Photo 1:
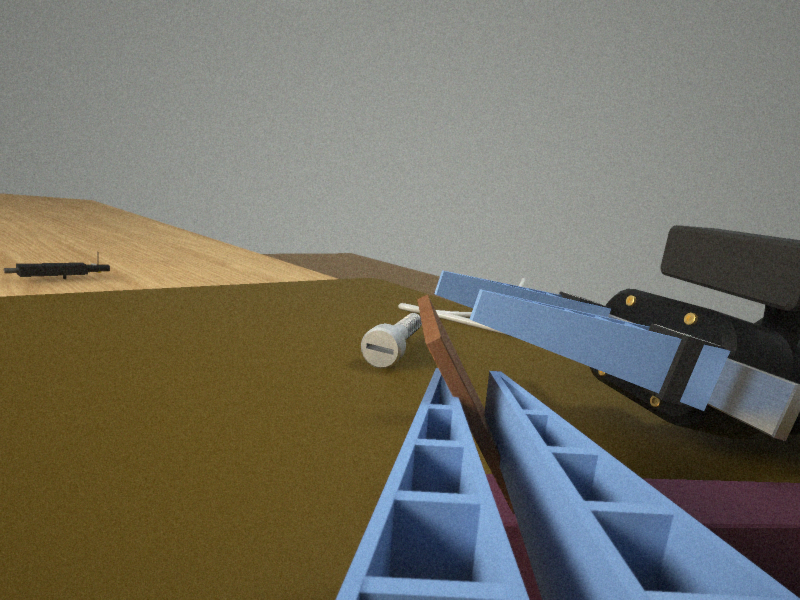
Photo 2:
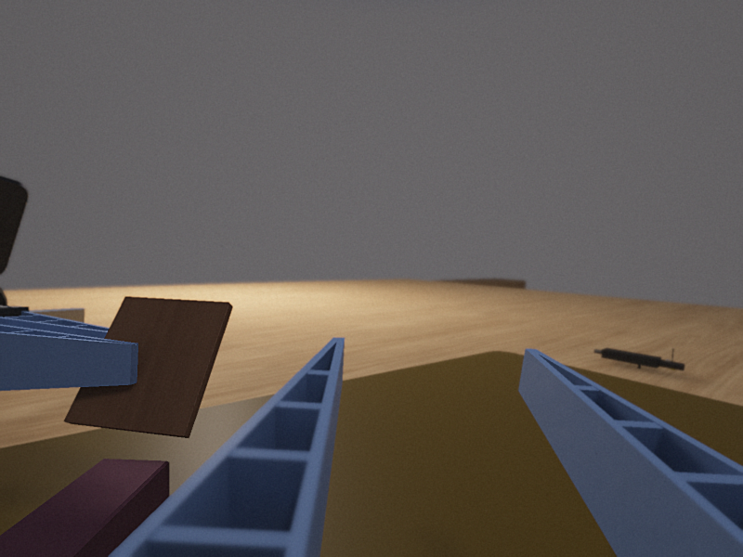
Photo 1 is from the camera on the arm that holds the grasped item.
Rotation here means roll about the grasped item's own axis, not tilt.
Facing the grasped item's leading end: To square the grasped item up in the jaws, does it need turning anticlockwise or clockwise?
Anticlockwise
